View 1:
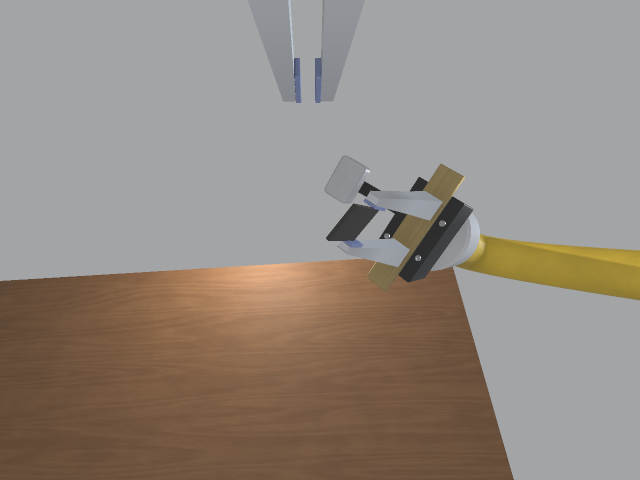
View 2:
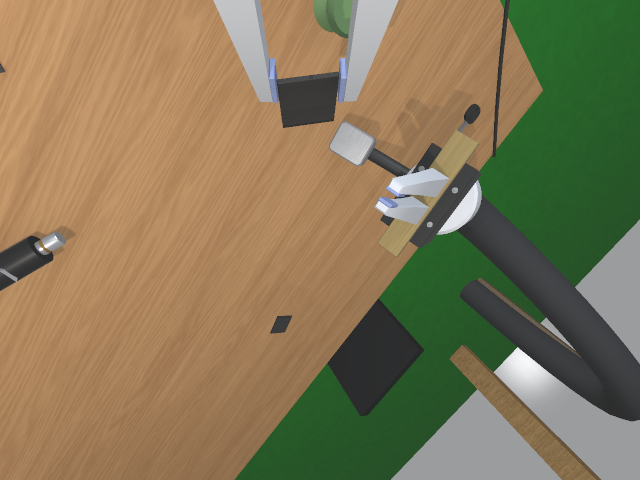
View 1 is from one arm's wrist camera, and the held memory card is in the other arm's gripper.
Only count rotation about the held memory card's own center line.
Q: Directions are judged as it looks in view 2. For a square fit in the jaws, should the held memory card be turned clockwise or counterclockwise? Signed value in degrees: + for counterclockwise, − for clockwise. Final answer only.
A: -8
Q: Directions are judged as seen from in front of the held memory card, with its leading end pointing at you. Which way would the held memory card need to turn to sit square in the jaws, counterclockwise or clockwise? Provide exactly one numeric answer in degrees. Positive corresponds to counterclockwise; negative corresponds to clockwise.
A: 8
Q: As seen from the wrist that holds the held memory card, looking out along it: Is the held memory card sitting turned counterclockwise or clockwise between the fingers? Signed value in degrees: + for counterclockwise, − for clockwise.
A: 8
